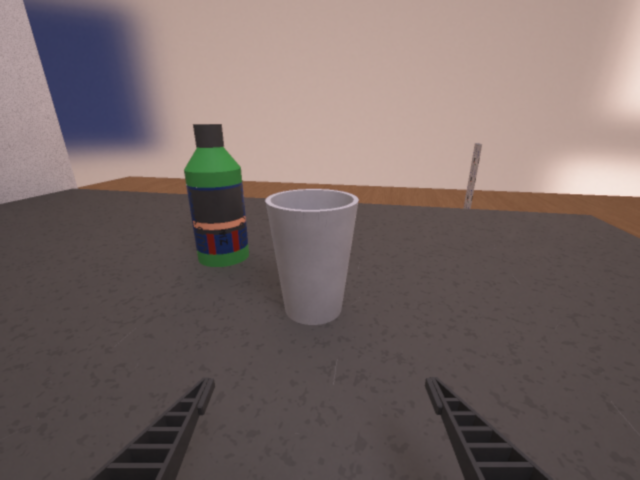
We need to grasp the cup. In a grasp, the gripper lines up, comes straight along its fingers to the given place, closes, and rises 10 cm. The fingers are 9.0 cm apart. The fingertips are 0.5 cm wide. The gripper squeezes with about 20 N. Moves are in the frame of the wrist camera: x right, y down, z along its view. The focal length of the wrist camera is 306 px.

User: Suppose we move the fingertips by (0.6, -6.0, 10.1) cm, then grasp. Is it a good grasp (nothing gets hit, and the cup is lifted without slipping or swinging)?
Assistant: Yes.

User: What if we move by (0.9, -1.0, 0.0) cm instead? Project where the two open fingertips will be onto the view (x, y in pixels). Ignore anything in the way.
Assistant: (237, 358) and (446, 358)

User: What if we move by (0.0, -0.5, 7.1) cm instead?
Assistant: (251, 324) and (388, 324)

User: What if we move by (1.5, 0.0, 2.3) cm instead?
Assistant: (260, 360) and (438, 359)

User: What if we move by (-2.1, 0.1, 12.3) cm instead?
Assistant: (240, 313) and (349, 313)
